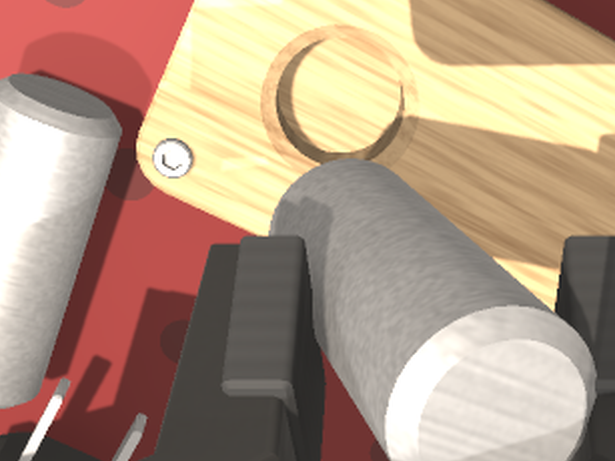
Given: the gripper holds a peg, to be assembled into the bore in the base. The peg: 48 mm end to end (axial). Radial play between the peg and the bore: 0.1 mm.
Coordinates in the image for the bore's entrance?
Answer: [340, 107]
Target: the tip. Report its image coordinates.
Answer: [342, 232]
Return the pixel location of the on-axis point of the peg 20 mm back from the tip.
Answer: [395, 295]
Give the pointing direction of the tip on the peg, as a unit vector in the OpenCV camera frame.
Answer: [-0.33, -0.43, 0.84]
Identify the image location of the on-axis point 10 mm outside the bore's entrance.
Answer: [342, 124]
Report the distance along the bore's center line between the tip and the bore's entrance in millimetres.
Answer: Can't tell exactly from nearly end-on: roughly 31 to 48 mm. A side view would help.
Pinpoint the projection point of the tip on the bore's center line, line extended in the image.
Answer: [346, 177]
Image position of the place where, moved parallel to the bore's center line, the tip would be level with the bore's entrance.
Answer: [338, 152]
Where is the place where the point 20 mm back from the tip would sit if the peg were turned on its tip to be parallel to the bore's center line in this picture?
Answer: [346, 299]
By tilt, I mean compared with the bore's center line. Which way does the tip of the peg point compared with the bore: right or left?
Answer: Left
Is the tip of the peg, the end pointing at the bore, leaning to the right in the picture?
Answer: No
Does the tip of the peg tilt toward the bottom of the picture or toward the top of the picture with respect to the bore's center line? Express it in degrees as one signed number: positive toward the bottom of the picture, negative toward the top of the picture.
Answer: 0
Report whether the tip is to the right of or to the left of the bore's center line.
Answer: Left
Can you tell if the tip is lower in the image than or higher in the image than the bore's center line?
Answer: Lower
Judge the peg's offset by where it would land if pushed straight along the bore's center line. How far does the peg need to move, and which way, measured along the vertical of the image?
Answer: 6 mm toward the top
